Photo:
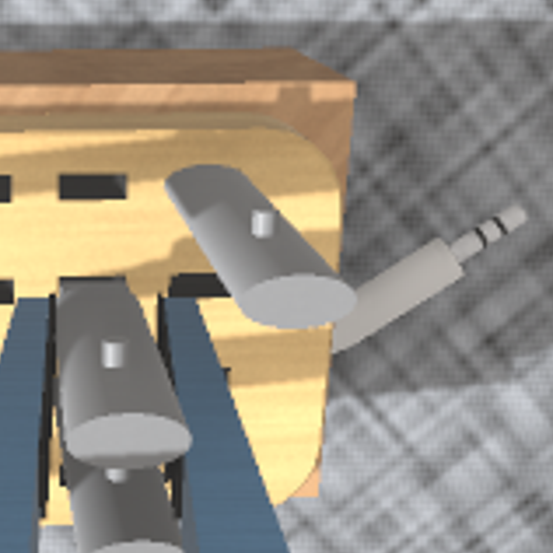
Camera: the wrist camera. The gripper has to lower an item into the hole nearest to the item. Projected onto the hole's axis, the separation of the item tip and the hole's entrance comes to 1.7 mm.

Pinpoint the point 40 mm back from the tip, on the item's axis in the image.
[121, 409]

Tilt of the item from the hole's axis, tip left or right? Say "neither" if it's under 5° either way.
neither

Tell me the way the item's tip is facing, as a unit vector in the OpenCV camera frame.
[-0.06, -0.28, 0.96]

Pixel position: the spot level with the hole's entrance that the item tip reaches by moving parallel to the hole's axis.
[91, 288]

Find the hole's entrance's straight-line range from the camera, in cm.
14.4 cm

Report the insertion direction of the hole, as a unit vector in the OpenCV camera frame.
[-0.10, -0.36, 0.93]

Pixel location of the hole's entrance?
[91, 289]

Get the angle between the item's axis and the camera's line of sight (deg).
16°

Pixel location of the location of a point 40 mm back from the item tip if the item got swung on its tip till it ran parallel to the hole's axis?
[137, 440]

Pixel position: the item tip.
[93, 293]

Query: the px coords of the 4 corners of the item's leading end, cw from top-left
[61, 282], [124, 281], [124, 304], [61, 305]

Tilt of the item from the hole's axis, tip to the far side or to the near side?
far side

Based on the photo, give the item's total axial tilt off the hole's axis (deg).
5°
